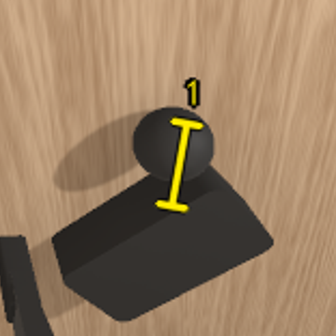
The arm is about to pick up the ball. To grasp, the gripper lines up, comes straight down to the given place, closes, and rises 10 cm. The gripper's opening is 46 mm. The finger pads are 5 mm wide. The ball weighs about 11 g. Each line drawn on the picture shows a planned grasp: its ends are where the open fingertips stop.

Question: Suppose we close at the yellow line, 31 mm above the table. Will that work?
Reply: No
